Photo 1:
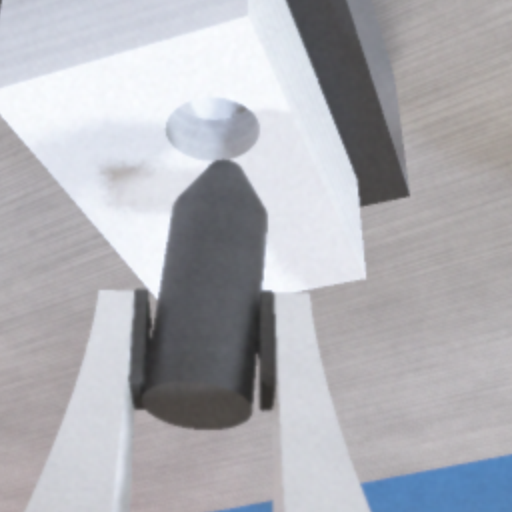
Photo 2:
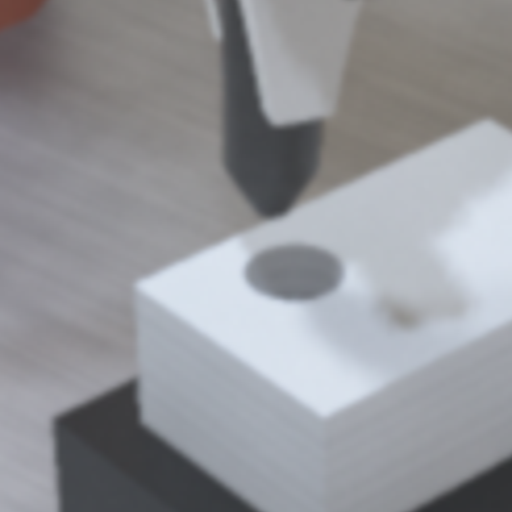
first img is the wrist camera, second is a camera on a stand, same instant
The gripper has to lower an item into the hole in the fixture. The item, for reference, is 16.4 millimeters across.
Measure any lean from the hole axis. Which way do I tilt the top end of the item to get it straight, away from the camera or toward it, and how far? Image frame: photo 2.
Away from the camera, 5 degrees
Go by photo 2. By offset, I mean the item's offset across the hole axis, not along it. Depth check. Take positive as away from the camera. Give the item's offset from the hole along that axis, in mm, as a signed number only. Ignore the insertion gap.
+1
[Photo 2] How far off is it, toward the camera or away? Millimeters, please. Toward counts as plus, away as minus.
-1 mm
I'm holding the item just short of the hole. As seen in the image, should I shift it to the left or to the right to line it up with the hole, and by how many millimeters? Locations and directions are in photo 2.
To the right, 4 mm
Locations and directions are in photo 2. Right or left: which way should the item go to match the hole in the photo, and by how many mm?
Right, 4 mm
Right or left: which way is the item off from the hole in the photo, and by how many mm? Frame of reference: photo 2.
Left, 4 mm
